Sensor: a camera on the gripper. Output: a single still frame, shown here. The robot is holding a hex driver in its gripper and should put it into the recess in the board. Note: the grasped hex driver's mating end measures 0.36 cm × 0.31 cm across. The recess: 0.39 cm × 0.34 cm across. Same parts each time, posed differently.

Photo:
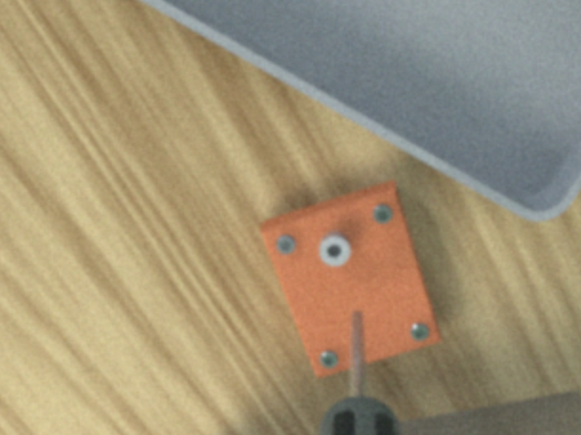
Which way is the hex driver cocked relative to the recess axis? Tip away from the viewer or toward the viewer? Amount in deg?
Away, 3°
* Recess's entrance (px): (334, 251)
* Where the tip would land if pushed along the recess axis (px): (357, 306)

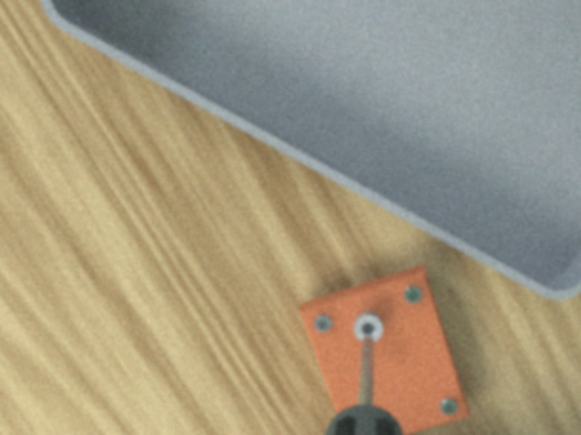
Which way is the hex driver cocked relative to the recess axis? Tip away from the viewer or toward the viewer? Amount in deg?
0°
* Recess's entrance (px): (368, 329)
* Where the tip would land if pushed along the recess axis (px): (368, 329)

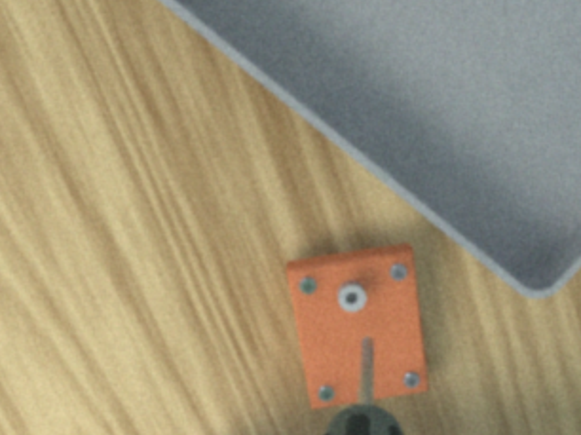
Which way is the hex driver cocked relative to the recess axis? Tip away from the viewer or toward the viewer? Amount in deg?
Away, 6°
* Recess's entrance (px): (352, 298)
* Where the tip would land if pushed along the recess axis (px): (360, 310)

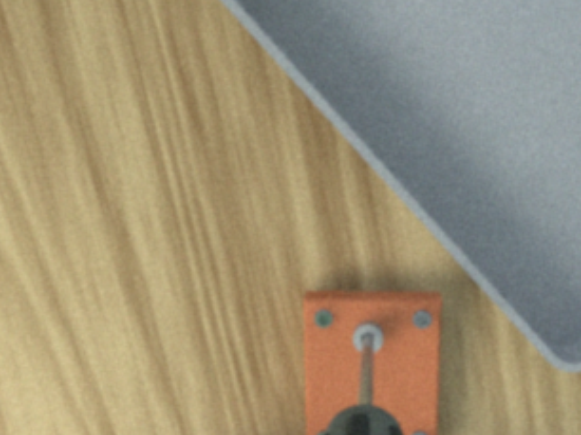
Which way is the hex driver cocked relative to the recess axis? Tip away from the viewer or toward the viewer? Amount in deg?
0°
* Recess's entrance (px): (368, 339)
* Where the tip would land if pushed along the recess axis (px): (368, 339)

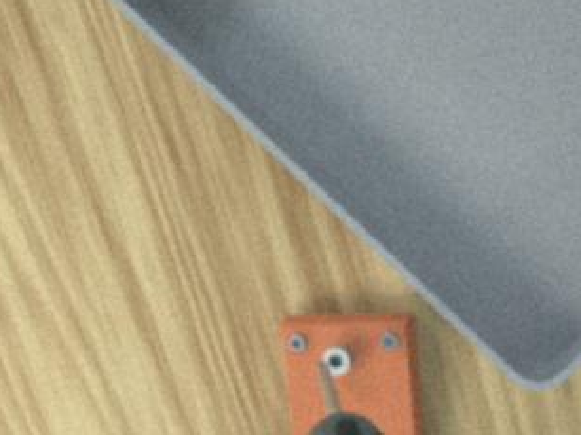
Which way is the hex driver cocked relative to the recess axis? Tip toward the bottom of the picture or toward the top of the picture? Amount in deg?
Down, 5°
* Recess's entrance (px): (335, 361)
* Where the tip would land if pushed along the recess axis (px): (332, 355)

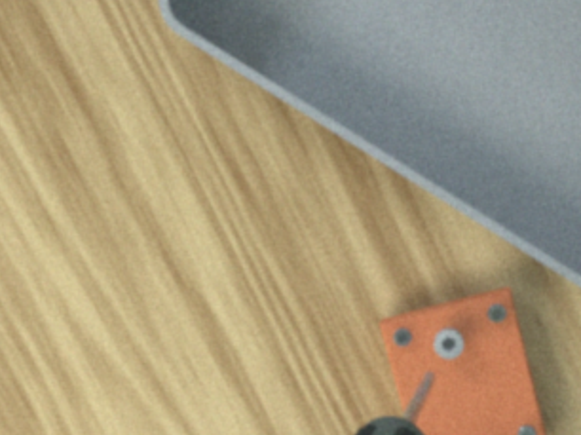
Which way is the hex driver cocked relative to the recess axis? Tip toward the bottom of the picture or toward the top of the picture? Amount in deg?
Up, 1°
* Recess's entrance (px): (448, 344)
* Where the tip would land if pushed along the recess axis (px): (430, 372)

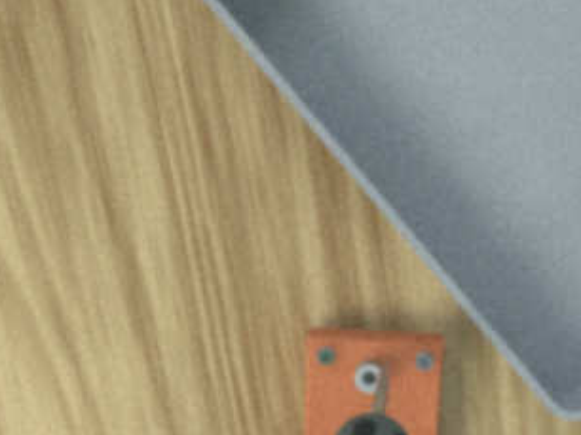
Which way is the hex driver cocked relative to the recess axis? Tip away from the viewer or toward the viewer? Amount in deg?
Away, 3°
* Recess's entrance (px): (369, 378)
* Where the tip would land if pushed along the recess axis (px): (385, 367)
